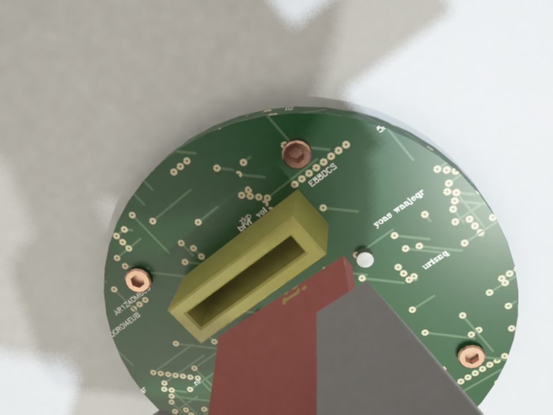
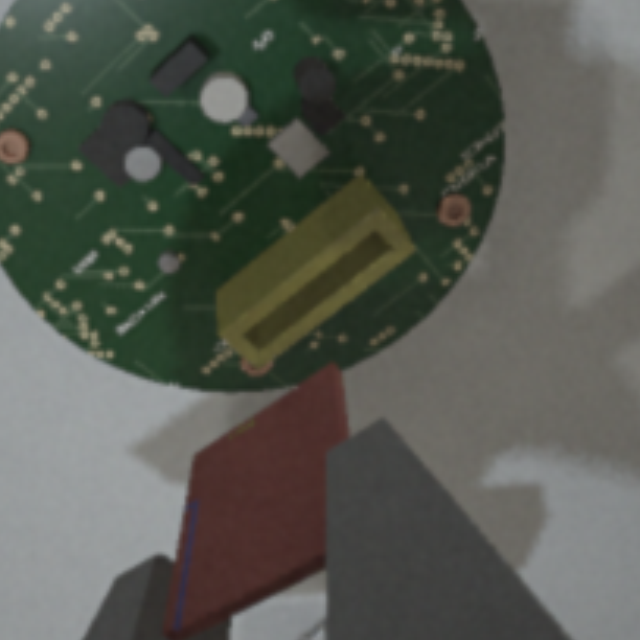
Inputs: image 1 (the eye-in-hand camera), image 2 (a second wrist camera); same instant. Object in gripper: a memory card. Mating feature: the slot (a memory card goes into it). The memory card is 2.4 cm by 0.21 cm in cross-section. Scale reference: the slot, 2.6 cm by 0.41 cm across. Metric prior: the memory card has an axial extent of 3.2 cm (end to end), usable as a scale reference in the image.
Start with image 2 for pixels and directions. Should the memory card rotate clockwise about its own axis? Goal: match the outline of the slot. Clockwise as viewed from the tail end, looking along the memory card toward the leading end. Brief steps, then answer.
Across its leading end, its midline runs from (198, 458) to (337, 366)
Matched to the slot, that would run from (201, 460) to (335, 363)
So it's rolled about 3° clockwise
Final answer: no
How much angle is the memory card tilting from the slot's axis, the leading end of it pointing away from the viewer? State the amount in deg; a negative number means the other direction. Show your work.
If it were straight, the memory card would be seen about 40° from end-on
It's seen about 34° from end-on
Its tail end leans 40 - 34 = 6° toward the viewer, so its leading end points away from the viewer
Final answer: +6
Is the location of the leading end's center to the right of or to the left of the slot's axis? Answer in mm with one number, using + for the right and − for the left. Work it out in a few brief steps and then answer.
Leading end at (264, 414), slot at (315, 294)
Gap along the axis ≈ 17.9 mm
Pushed straight in, it lands at (257, 339)
Its miss has a component of 64.8 px to the left
Scale that way ≈ 6.64 px/mm
Offset = 64.8 / 6.64 = 9.8 mm
Final answer: -9.8
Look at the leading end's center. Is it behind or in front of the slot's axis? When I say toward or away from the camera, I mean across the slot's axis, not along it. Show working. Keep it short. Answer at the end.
Image 2: leading end at (264, 414), slot at (315, 294)
Image 1: leading end at (282, 301), slot at (243, 284)
Let g be the gap along the axis, d the offset away from image 2's camera, and s the offset to the right in image 2
s ≈ -9.8 mm
In image 2 it looks 13.9 mm out along the axis: 0.52 g + 0.85 d + 0.07 s = 13.9
In image 1 it looks 0.7 mm out along the axis: 0.51 g - 0.79 d + 0.35 s = 0.7
Solving: g = 17.8 mm, d = 6.3 mm
Final answer: behind
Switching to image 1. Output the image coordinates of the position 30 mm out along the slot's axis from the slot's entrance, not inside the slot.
(212, 388)
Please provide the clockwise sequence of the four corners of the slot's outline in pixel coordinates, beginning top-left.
(186, 313), (290, 236), (305, 252), (200, 328)
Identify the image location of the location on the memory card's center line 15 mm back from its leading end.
(282, 369)
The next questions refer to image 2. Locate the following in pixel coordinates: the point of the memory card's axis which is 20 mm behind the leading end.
(259, 516)
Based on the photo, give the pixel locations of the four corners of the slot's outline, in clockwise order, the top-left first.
(241, 337), (375, 231), (392, 250), (259, 352)
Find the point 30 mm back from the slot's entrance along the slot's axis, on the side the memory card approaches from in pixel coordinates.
(347, 427)
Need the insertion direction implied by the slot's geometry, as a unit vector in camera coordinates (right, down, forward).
[-0.08, -0.55, 0.83]
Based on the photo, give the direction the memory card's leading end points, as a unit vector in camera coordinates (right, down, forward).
[0.01, -0.47, 0.88]
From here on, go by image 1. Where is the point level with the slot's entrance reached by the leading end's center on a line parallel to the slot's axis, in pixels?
(292, 249)
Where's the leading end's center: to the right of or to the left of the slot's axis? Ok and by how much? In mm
6.9 mm right
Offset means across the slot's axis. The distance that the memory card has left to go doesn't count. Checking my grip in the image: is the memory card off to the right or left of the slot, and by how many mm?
Right, 6.9 mm
